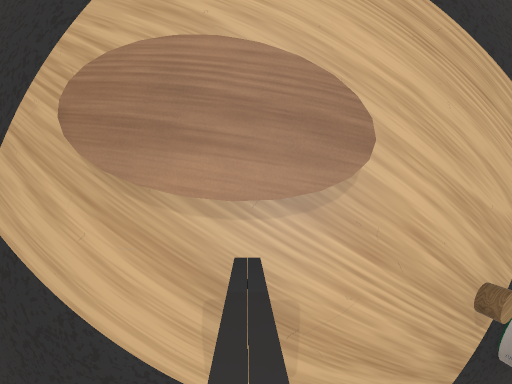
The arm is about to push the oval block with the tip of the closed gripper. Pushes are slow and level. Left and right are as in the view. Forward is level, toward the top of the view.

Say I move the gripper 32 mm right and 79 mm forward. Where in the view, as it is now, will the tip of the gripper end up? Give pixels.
(316, 93)

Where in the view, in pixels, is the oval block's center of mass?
(202, 114)

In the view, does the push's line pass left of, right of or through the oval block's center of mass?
Right of it

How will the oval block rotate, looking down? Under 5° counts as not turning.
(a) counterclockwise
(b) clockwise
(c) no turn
a

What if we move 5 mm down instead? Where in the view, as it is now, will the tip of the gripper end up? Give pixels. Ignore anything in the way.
(247, 265)

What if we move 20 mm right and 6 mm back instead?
(291, 279)
